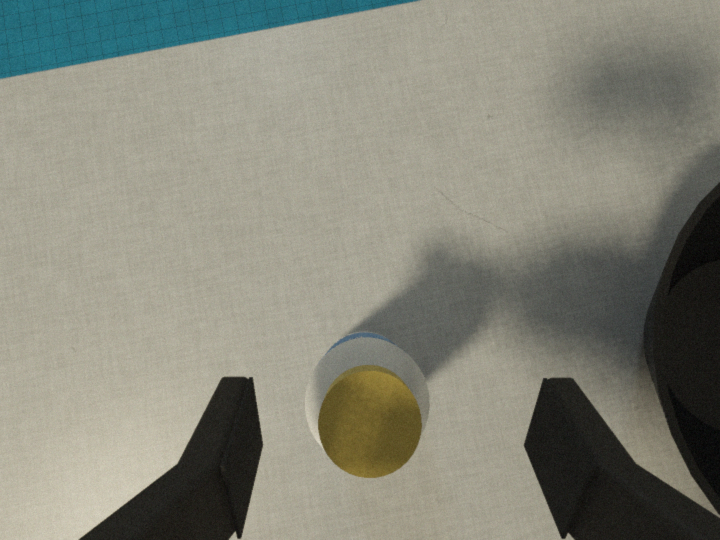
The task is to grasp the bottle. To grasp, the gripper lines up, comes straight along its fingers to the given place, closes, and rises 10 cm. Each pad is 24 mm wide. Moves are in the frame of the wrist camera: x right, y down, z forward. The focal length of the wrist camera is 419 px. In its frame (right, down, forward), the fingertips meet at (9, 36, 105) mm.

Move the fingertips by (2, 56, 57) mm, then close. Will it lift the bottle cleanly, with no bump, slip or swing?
No.

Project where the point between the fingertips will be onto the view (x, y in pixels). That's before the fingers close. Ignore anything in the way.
(387, 506)

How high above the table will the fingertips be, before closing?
38 mm

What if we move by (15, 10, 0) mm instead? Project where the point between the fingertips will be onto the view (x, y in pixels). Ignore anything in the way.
(455, 451)

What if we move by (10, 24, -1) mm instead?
(435, 510)

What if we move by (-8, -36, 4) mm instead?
(363, 269)

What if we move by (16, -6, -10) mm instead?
(469, 400)

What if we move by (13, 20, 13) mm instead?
(438, 467)

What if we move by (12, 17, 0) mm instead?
(444, 478)

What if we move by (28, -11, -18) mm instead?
(538, 391)
